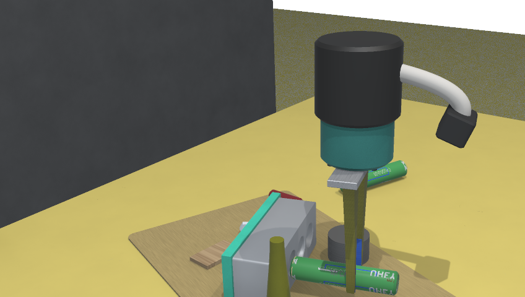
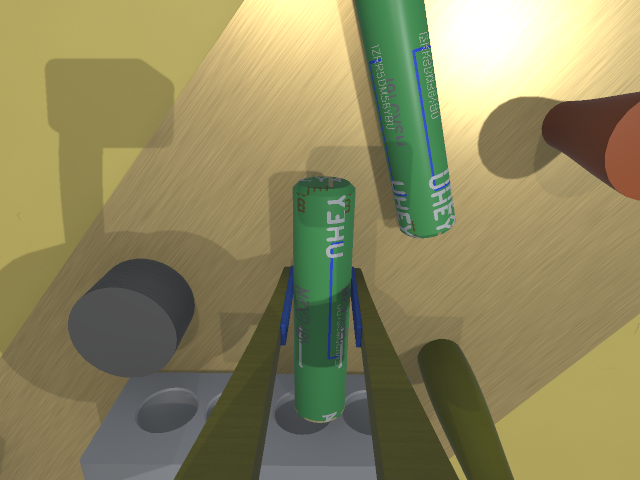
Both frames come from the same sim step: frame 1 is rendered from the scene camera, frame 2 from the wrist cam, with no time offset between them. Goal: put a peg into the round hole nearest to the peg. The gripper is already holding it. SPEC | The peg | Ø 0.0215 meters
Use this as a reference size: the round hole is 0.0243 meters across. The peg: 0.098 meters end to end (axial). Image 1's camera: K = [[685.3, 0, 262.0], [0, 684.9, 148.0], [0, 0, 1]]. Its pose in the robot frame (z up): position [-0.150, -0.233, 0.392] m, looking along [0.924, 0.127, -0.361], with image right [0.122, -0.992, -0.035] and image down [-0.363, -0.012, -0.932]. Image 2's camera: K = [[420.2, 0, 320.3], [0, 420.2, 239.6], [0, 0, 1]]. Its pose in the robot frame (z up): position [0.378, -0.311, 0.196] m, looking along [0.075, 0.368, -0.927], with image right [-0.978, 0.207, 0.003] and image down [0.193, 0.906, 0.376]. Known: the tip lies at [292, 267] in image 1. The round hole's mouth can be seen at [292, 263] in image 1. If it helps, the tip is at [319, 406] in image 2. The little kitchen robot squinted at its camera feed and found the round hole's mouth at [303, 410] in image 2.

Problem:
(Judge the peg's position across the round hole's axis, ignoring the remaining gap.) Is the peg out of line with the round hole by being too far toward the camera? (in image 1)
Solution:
Yes
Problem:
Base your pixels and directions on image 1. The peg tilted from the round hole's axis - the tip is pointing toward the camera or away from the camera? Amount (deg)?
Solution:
0°
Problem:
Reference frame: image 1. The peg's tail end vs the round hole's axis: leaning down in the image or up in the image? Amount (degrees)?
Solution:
0°
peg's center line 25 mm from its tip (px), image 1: [318, 271]
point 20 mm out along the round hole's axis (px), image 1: [312, 266]
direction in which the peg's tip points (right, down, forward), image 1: [-0.94, -0.09, 0.33]
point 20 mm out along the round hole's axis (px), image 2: [303, 372]
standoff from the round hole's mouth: 2.4 mm
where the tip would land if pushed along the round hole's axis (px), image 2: [319, 411]
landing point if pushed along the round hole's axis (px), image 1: [290, 266]
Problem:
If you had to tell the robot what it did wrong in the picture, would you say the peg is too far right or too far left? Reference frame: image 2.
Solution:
I'd say it's too far right.
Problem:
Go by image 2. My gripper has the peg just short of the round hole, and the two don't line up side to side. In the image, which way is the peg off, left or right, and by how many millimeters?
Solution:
Right, 7.0 mm
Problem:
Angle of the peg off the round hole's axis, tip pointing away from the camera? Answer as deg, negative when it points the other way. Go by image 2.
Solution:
0
